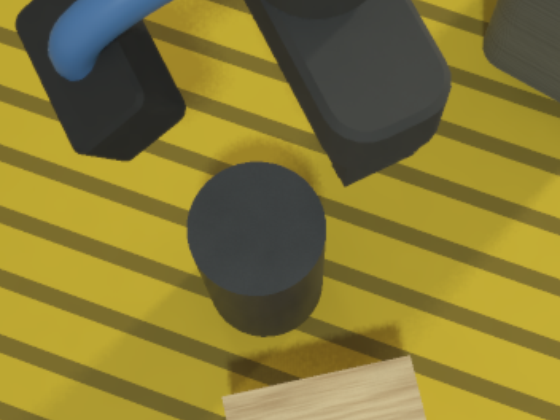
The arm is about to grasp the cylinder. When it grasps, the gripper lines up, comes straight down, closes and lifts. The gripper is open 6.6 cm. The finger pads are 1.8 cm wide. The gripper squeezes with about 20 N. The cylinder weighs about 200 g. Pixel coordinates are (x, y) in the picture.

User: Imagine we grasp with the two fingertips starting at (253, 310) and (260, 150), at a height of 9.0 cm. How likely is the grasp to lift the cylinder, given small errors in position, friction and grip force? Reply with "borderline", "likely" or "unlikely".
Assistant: borderline
